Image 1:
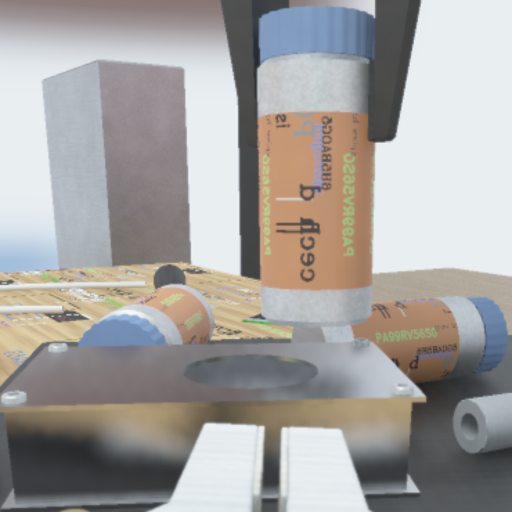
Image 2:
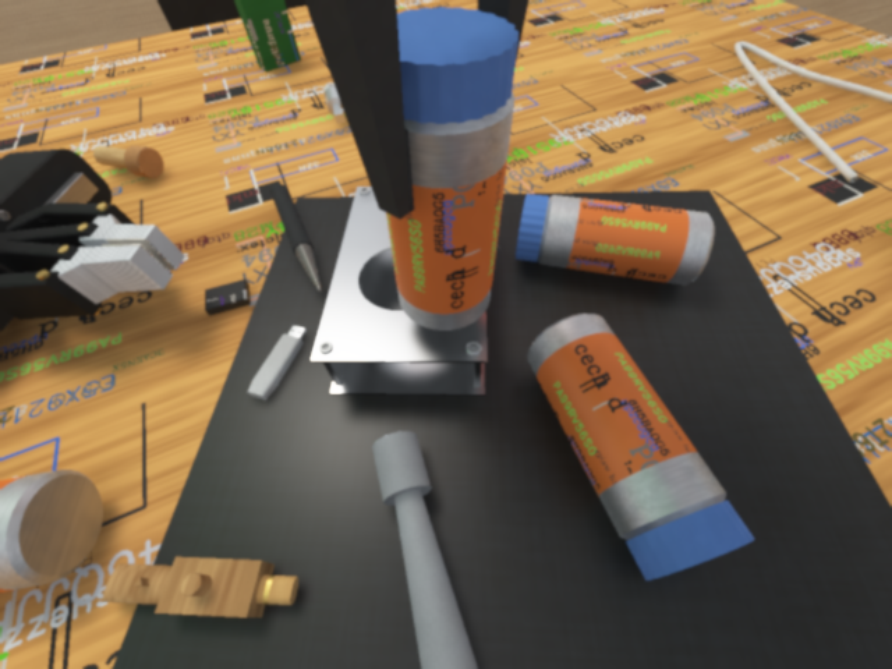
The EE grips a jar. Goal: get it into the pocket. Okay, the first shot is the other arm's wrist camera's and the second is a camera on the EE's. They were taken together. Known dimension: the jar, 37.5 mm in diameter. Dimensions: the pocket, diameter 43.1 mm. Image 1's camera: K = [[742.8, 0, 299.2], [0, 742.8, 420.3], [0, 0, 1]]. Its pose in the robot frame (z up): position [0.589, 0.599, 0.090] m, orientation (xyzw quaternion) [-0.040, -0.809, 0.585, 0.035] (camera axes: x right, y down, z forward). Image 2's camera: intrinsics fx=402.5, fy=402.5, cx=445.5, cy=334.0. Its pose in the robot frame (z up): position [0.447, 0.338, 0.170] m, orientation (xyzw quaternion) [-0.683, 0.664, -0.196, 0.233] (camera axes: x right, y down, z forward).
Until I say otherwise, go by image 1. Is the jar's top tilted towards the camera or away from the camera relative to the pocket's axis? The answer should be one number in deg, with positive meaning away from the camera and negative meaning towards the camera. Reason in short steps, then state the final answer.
If it were straight, the jar would be seen about 79° from end-on
It's seen about 81° from end-on
Its top leans 81 - 79 = 2° away from the camera, so its lower end points towards the camera
Answer: 2
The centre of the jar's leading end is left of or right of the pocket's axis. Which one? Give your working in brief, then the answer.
Lower end at [316, 319], pocket at [250, 370]
Gap along the axis ≈ 11.9 mm
Pushed straight in, it lands at [315, 353]
Its miss has a component of 64.6 px right
Scale that way ≈ 3.01 px/mm
Offset = 64.6 / 3.01 = 21.5 mm
Answer: Right
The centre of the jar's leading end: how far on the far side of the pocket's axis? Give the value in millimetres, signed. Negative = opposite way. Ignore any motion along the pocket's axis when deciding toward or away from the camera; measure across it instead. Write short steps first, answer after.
Image 1: lower end at [316, 319], pocket at [250, 370]
Image 2: lower end at [444, 297], pocket at [403, 275]
Let g be the gap along the axis, d the offset away from image 1's camera, and s the offset to the right in image 1
s ≈ 21.5 mm
In image 1 it looks 17.1 mm out along the axis: 0.97 g + 0.25 d - 0.01 s = 17.1
In image 2 it looks 15.3 mm across the axis (right is positive): 0.95 d - 0.32 s = 15.3
Solving: g = 11.8 mm, d = 23.3 mm
Answer: 23.3
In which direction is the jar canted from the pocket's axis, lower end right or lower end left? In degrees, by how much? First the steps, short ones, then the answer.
Lower end at [316, 319]
50 mm back along its center line: [316, 165]
If it were straight, that would be at [318, 165]
The difference has a component of 1.8 px left
At about 3.1 px/mm, that's 1.8 / 3.1 = 0.6 mm
Its top leans asin(0.6 / 50) = 1° that way, so its lower end points right
Answer: 1° right
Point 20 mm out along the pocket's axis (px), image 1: [250, 307]
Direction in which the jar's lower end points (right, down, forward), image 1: [0.00, 0.96, 0.28]
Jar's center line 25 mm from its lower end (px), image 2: [444, 251]
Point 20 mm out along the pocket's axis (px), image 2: [397, 243]
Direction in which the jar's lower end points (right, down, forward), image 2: [0.01, 0.59, 0.81]
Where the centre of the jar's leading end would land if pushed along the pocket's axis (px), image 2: [445, 314]
